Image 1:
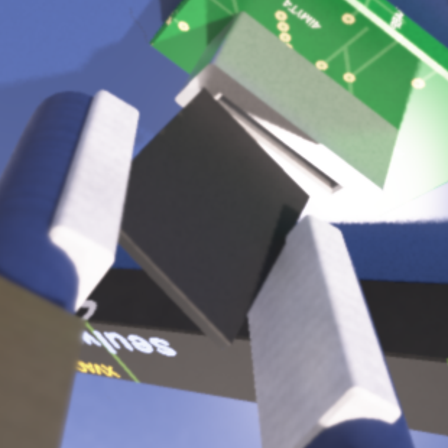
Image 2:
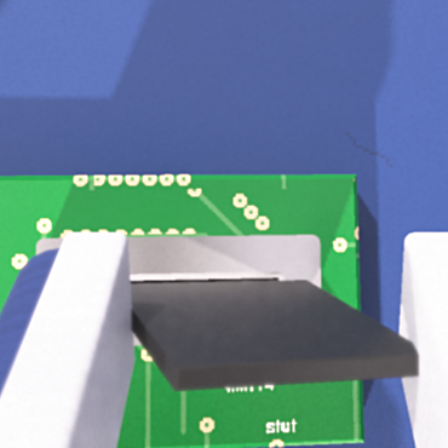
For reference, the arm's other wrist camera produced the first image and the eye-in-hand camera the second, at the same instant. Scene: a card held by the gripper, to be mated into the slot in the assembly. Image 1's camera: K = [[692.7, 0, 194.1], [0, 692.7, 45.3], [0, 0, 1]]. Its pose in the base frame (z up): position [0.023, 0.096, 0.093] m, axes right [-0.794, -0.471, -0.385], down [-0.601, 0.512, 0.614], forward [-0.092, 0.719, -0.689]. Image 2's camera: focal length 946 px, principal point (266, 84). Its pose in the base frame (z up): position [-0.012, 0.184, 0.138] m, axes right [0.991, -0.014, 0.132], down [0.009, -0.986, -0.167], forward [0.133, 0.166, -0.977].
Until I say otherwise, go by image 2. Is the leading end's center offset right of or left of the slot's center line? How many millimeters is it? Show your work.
Leading end at (212, 290), slot at (180, 289)
Gap along the axis ≈ 2.6 mm
Pushed straight in, it lands at (210, 289)
Its miss has a component of 29.5 px right
Scale that way ≈ 8.2 px/mm
Offset = 29.5 / 8.2 = 3.6 mm
Final answer: right, 3.6 mm
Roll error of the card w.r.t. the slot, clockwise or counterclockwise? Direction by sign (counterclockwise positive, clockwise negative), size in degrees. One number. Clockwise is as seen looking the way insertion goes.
-1
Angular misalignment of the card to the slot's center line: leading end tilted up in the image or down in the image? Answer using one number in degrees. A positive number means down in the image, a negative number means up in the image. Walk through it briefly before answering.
Leading end at (212, 290)
30 mm back along its center line: (301, 365)
If it were straight, that would be at (237, 305)
The difference has a component of 61.4 px down in the image
At about 11.57 px/mm, that's 61.4 / 11.57 = 5.3 mm
Its tail end leans asin(5.3 / 30) = 10° that way, so its leading end points up in the image
Final answer: -10
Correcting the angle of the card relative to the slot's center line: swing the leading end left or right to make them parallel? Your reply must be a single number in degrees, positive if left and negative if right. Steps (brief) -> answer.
Leading end at (212, 290)
30 mm back along its center line: (301, 365)
If it were straight, that would be at (237, 305)
The difference has a component of 65.3 px right
At about 11.12 px/mm, that's 65.3 / 11.12 = 5.9 mm
Its tail end leans asin(5.9 / 30) = 11° that way, so its leading end points left
Final answer: -11
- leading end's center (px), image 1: (253, 144)
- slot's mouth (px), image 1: (276, 145)
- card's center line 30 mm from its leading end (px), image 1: (163, 265)
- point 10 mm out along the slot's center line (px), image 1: (256, 192)
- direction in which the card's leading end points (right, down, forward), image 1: [0.44, -0.38, 0.81]
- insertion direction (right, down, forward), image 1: [0.38, -0.61, 0.69]
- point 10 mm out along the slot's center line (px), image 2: (184, 293)
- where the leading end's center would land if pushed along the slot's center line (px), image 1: (259, 132)
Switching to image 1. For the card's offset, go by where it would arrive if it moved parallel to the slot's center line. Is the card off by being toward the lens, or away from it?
Toward the lens, 1.2 mm.
